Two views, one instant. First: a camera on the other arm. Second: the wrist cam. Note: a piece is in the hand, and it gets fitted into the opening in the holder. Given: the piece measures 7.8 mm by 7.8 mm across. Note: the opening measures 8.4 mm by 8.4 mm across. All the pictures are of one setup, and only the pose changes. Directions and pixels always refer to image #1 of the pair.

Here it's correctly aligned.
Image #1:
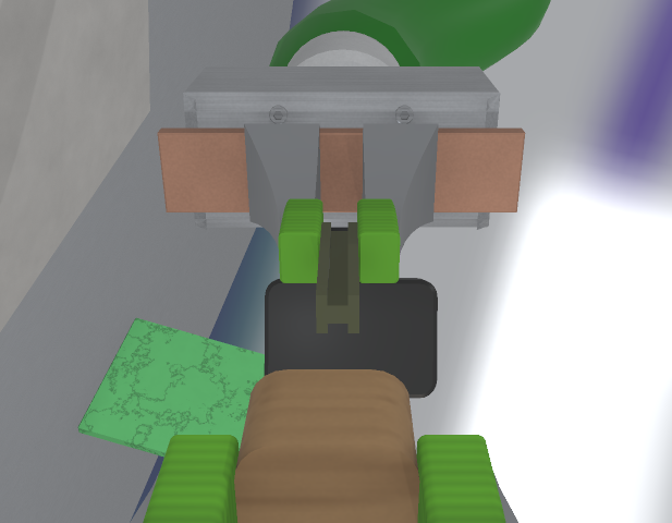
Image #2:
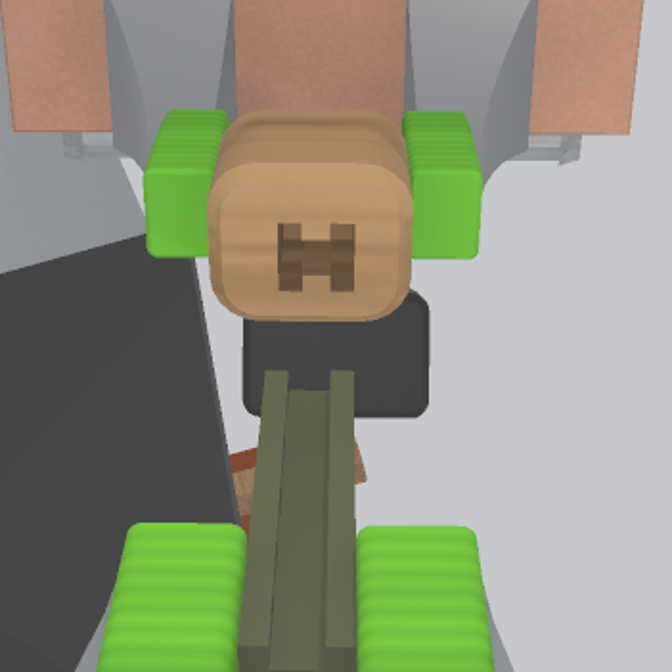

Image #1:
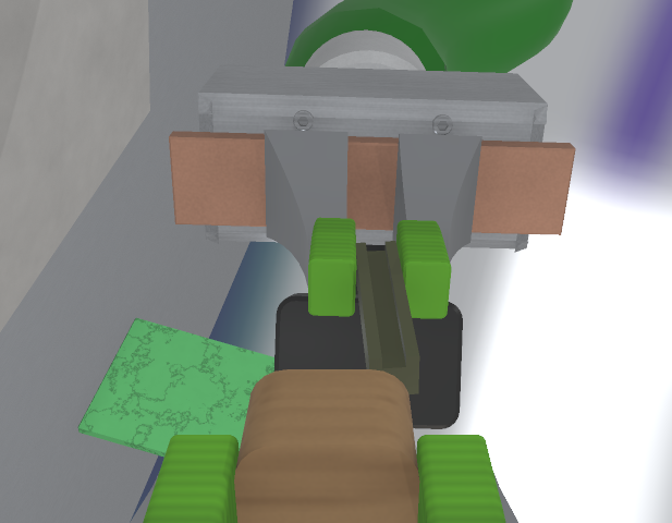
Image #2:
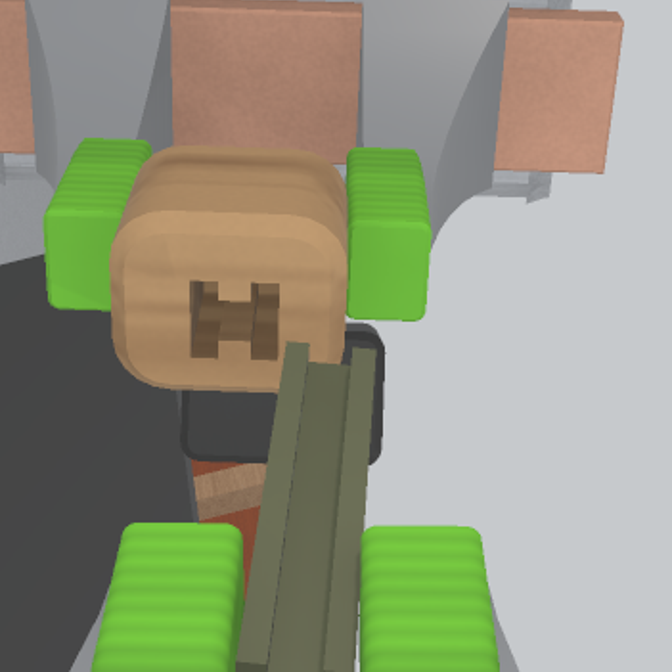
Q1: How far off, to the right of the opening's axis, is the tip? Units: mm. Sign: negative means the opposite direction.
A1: 9.0
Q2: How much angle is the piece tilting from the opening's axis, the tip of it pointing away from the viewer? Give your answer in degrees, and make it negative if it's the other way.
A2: 8
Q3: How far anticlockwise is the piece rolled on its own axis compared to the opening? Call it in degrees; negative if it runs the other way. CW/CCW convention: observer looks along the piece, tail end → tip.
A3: -2
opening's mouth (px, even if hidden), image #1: (335, 415)
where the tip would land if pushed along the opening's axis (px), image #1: (397, 414)
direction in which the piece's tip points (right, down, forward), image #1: [0.06, 0.55, -0.83]

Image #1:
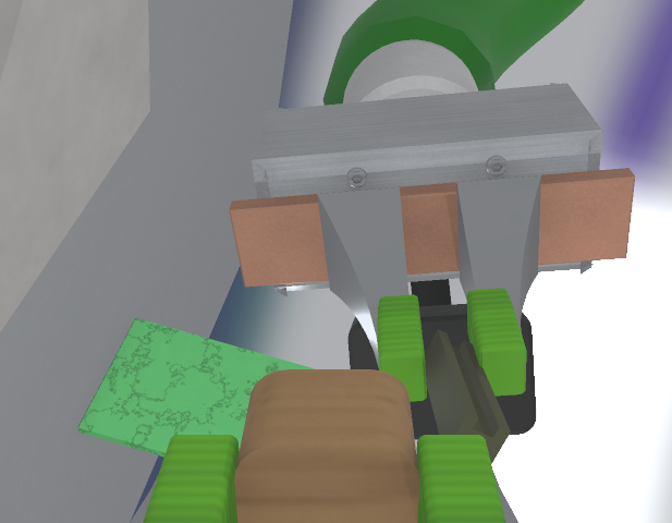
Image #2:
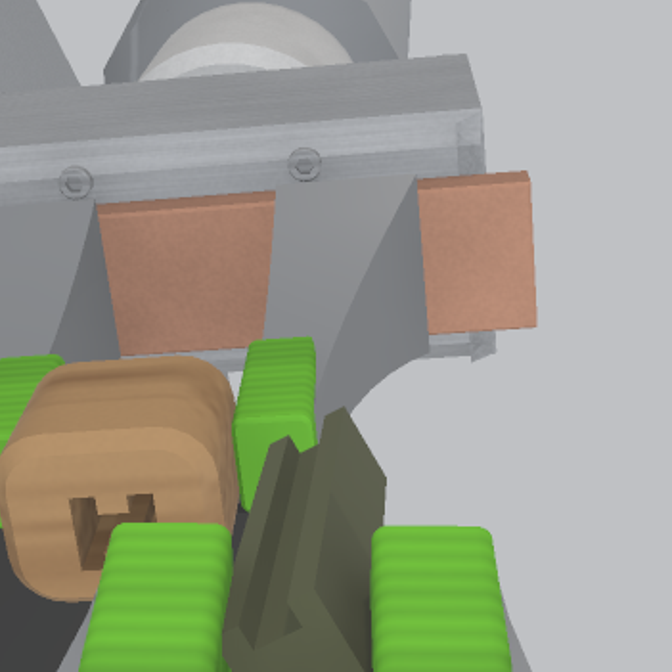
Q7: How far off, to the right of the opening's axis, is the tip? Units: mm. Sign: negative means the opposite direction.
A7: 20.8
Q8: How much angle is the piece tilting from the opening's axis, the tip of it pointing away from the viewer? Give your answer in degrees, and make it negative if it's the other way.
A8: -7
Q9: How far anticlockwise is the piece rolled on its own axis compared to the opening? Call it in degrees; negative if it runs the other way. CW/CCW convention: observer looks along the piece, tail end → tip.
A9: 25
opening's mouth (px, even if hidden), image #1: (335, 415)
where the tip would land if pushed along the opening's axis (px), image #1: (484, 470)
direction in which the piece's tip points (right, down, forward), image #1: [0.02, 0.31, -0.95]

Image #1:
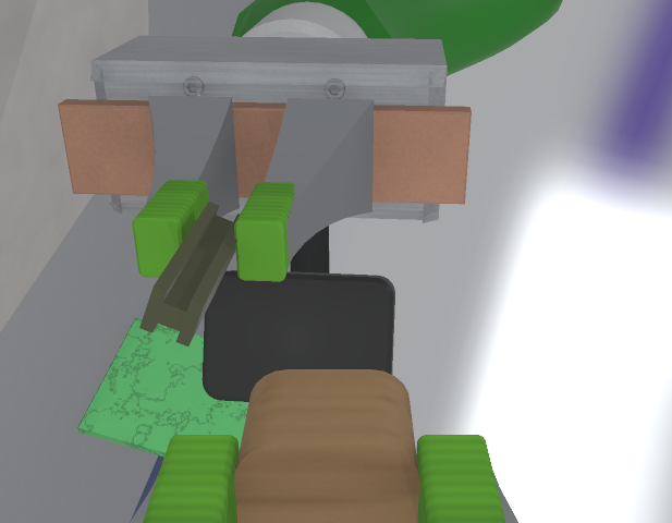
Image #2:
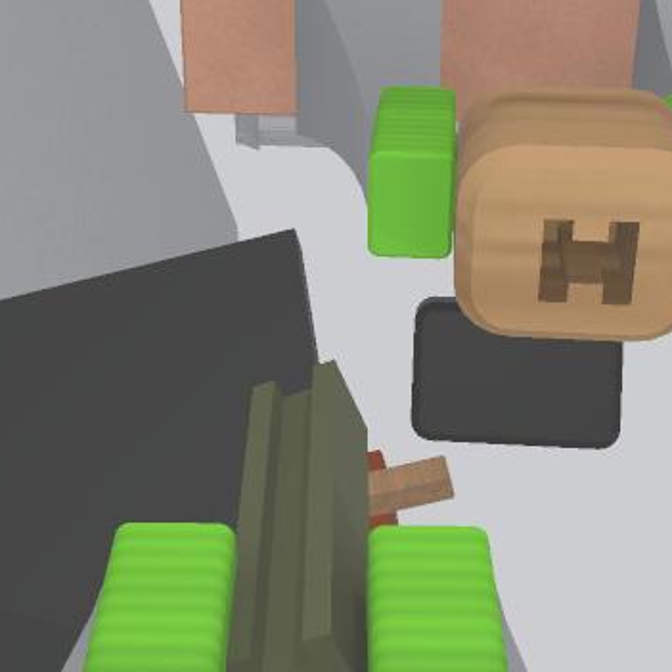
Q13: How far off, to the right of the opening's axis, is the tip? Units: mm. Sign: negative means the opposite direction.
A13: -26.2
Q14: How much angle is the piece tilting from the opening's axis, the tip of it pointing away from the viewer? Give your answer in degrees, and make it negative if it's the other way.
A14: 1
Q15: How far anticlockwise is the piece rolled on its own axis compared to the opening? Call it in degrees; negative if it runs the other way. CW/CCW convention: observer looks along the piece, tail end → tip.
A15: 22
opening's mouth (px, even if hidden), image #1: (335, 415)
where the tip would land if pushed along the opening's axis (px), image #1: (157, 348)
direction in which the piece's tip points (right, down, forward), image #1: [-0.07, 0.44, -0.90]
